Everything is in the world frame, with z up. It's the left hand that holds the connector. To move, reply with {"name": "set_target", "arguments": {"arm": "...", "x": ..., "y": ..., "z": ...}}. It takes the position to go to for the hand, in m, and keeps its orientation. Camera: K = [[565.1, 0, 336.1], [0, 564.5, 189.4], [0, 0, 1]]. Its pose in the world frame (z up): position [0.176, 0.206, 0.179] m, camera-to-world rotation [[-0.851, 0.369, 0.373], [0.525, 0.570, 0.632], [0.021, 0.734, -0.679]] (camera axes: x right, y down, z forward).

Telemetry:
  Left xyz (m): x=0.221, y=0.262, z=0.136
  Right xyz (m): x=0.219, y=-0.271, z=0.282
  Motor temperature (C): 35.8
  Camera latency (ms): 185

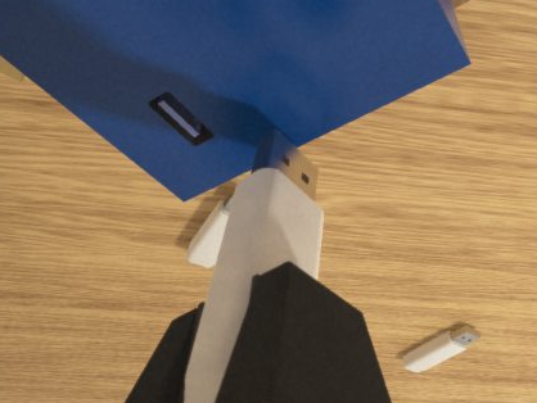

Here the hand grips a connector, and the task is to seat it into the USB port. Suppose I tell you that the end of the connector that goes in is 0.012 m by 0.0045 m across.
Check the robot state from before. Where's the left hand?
x=0.221, y=0.262, z=0.136
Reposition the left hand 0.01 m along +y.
{"name": "set_target", "arguments": {"arm": "left", "x": 0.221, "y": 0.272, "z": 0.136}}
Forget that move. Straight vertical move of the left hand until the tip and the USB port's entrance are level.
{"name": "set_target", "arguments": {"arm": "left", "x": 0.221, "y": 0.262, "z": 0.131}}
